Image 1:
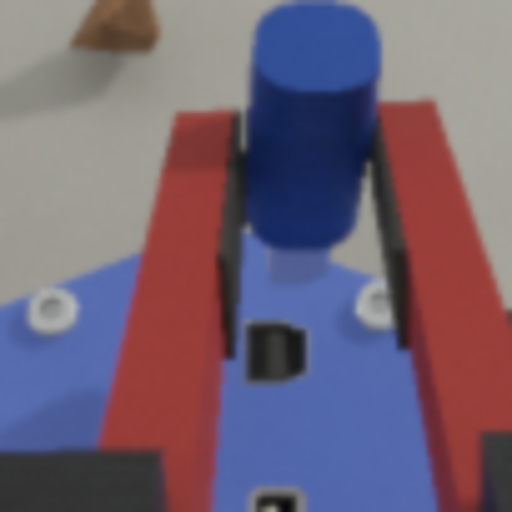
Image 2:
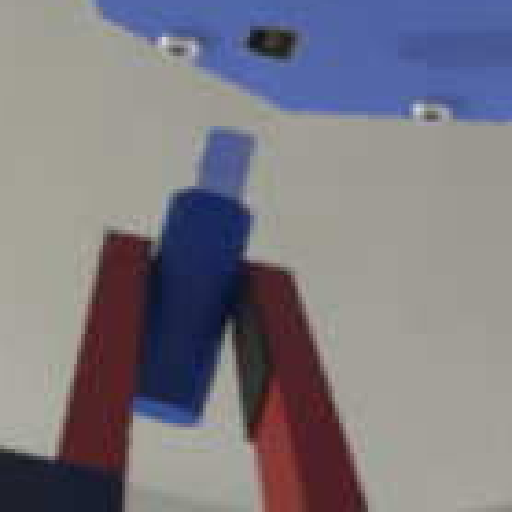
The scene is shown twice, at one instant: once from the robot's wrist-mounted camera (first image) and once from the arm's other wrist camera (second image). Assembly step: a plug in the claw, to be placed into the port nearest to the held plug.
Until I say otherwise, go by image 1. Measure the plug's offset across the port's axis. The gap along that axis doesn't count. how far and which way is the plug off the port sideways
4 mm right
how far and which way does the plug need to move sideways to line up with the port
4 mm left
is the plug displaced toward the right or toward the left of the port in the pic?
toward the right
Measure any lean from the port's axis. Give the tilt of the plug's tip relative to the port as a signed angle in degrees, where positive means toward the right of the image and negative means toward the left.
-4°
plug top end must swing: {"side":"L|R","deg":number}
{"side":"L","deg":4}
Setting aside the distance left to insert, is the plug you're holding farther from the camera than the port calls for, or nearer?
Farther
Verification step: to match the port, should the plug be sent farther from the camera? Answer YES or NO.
NO
